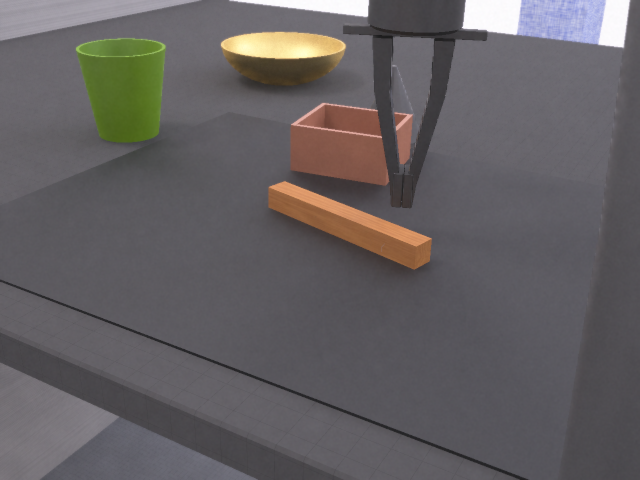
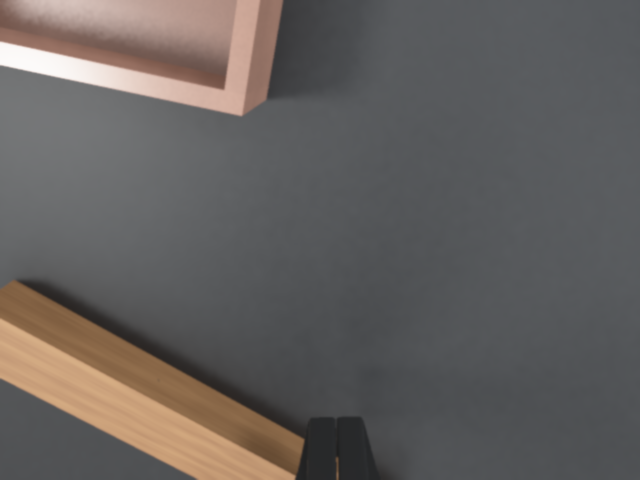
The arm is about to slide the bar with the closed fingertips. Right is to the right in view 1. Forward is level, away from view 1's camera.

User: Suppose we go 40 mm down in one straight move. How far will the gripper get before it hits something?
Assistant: About 25 mm
